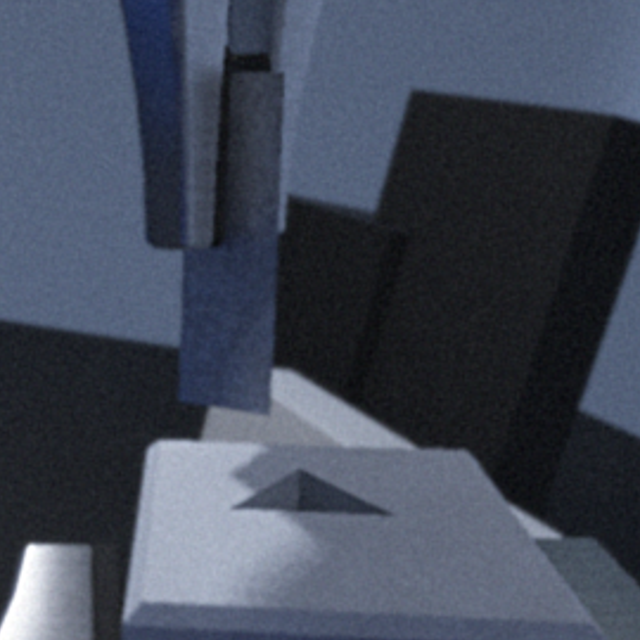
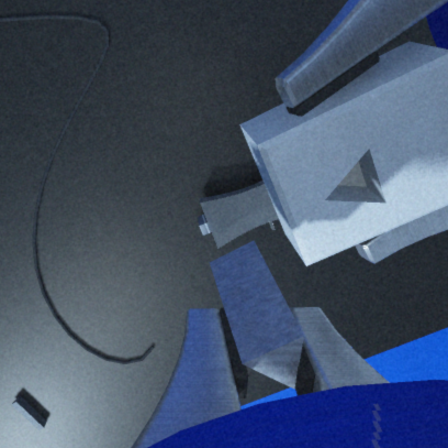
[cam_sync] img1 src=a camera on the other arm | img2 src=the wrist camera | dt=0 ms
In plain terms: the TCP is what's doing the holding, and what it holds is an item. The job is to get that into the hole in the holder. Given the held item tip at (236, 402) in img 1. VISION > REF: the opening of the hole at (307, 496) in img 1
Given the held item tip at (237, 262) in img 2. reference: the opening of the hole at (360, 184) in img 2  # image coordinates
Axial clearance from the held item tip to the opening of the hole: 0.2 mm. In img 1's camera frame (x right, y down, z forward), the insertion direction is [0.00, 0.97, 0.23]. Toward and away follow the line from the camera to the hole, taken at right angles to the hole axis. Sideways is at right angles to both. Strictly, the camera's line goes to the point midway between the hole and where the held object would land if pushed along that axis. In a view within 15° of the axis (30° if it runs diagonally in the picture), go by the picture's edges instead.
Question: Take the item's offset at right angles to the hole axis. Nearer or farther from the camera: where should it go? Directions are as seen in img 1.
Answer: nearer

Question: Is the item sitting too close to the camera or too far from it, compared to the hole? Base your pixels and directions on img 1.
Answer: Too far

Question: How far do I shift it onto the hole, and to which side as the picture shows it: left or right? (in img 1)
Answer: 6.1 mm to the right

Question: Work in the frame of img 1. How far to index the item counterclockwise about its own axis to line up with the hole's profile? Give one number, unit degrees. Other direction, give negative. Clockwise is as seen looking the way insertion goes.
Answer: 27

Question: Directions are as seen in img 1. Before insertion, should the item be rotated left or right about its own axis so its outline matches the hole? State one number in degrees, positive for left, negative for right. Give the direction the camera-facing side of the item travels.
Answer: -27
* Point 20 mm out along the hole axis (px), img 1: (321, 224)
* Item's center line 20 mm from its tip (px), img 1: (243, 191)
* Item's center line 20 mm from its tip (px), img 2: (262, 321)
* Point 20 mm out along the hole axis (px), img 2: (414, 230)
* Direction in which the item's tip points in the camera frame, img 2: [-0.03, -0.45, 0.89]
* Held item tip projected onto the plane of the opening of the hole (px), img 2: (237, 262)
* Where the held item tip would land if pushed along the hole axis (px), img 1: (236, 403)

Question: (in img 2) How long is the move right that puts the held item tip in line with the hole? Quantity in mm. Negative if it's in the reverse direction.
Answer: 26.2

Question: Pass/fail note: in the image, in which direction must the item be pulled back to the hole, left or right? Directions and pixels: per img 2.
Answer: Right
